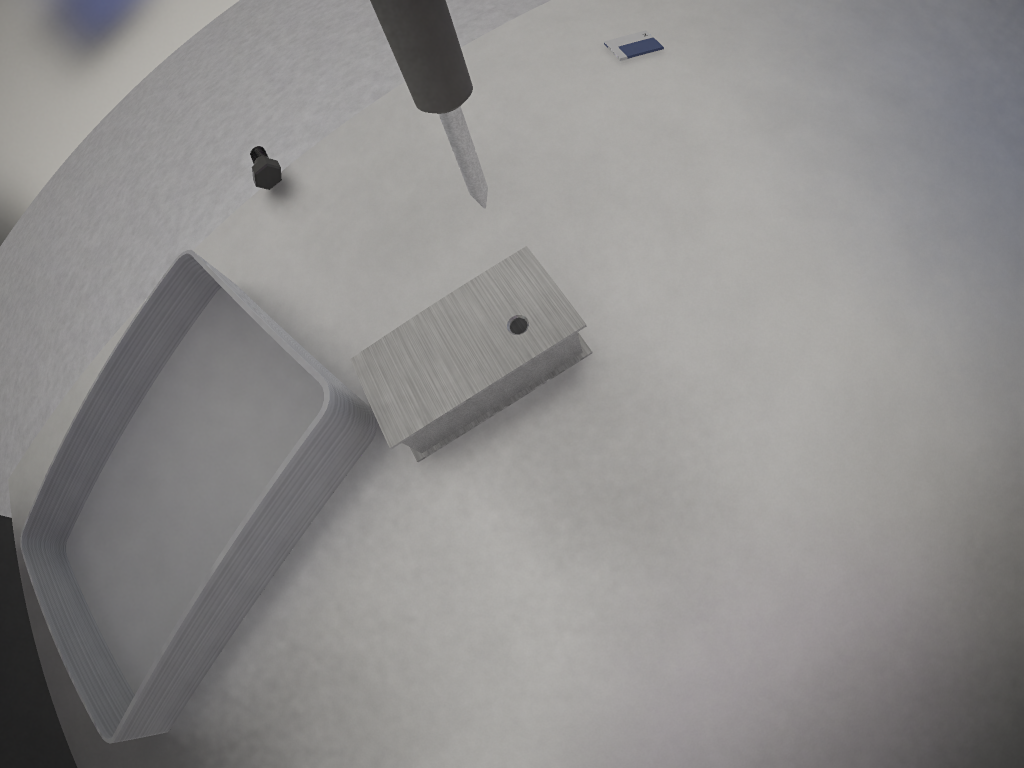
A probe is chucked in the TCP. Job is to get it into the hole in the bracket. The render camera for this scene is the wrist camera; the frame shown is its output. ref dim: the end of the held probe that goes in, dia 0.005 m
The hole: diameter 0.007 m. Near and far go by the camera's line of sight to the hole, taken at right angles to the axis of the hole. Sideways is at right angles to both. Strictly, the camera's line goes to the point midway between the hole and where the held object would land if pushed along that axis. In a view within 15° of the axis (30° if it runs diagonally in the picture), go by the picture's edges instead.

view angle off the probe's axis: 41.5°
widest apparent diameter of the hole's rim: 18 px
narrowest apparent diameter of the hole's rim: 16 px
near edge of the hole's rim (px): (521, 332)
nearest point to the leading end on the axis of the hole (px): (461, 213)
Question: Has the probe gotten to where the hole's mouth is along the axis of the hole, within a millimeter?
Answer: no
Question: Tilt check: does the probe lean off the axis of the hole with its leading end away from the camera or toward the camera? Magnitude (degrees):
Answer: away, 1.2°
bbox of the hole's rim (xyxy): [509, 316, 526, 333]
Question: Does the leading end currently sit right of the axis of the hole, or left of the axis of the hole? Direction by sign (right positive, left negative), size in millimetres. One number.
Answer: 6.2
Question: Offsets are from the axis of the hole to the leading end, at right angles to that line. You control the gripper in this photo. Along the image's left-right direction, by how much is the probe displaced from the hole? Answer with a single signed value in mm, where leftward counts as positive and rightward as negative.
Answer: -6.2 mm
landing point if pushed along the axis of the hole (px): (534, 321)
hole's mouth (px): (517, 324)
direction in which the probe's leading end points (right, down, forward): [0.18, 0.33, 0.93]
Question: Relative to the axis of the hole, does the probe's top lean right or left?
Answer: right
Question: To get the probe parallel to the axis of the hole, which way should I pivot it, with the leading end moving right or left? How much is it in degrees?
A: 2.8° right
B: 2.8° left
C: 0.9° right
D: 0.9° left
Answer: A
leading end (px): (484, 207)
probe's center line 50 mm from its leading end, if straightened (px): (415, 55)
